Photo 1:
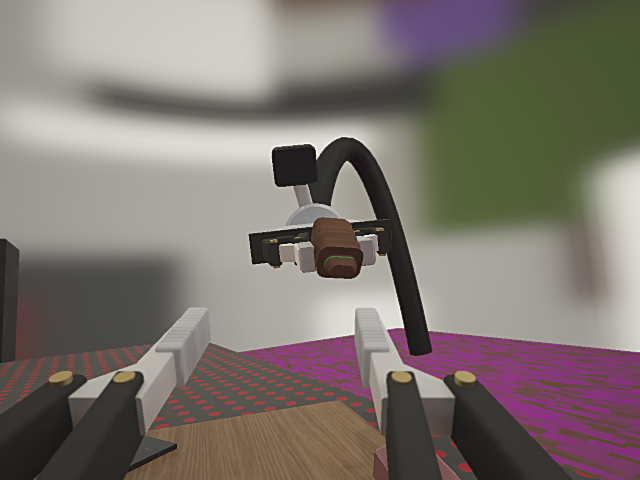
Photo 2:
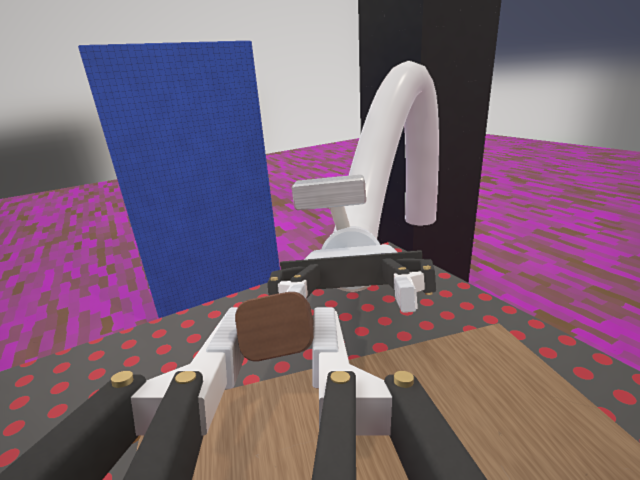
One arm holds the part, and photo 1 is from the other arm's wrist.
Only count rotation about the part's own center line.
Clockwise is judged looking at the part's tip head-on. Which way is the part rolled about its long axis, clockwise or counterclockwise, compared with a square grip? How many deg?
clockwise, 11.5°
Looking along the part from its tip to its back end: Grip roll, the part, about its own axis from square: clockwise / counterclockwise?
clockwise
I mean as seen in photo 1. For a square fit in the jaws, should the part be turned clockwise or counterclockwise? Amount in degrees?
counterclockwise, 11.5°
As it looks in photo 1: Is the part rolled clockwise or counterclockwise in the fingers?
clockwise
